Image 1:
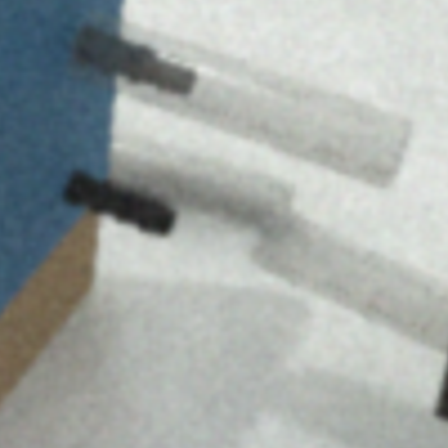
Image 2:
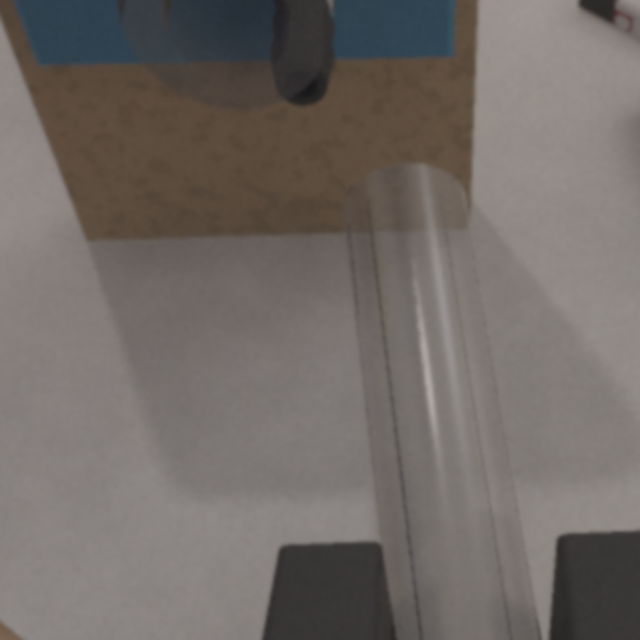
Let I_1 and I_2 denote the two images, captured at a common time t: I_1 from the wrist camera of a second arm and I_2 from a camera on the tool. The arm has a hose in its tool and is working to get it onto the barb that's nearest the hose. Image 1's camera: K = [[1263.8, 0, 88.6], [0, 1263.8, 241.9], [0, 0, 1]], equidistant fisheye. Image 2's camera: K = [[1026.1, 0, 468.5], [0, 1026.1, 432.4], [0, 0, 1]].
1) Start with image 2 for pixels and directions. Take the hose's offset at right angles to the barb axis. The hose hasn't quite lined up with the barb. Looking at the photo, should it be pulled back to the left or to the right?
It should be pulled back to the left.

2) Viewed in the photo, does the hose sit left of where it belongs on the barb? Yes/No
No

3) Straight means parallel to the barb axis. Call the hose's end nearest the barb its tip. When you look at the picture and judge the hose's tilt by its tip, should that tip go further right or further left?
The tip should go further right.

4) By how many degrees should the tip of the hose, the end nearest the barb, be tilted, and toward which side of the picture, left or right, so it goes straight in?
5° to the right

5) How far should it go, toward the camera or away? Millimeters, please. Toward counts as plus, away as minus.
+2.1 mm

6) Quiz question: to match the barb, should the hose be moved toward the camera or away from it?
Toward it

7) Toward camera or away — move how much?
2.1 mm toward the camera.

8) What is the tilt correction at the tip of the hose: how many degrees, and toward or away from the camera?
9° away from the camera

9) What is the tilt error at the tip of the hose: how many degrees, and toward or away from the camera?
9° toward the camera

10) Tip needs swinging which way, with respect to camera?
Away from the camera.
